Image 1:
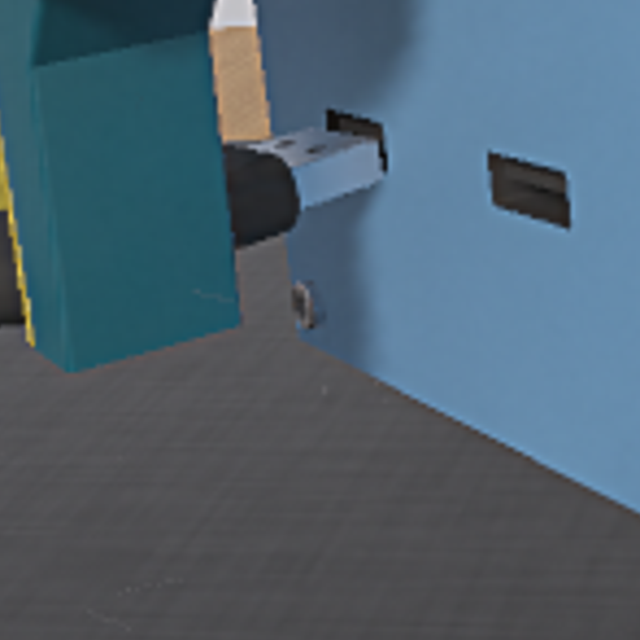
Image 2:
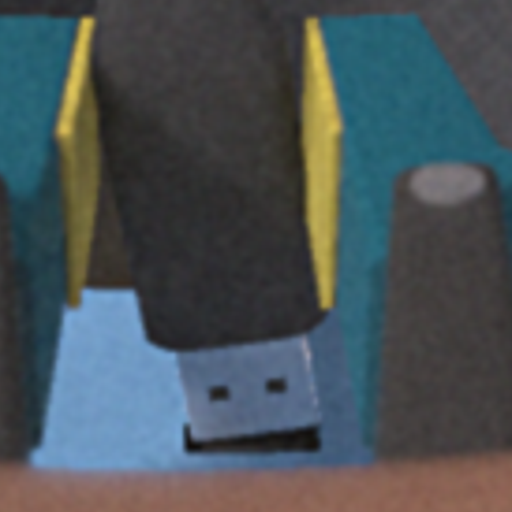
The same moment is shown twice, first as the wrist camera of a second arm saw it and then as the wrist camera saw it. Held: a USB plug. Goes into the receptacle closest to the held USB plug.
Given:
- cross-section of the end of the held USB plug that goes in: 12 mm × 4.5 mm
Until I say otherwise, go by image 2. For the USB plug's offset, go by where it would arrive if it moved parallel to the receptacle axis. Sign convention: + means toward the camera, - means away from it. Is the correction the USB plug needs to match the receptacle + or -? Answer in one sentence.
The correction is +.
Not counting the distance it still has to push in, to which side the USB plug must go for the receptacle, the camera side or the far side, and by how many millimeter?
To the camera side, 1.3 mm.
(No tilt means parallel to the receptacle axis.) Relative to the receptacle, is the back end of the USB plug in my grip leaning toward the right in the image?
No
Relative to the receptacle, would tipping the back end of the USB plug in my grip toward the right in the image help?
Yes
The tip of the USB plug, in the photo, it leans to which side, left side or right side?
right
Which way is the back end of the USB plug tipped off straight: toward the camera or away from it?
The back end is tipped away from the camera.
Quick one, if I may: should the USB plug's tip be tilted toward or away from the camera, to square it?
Away
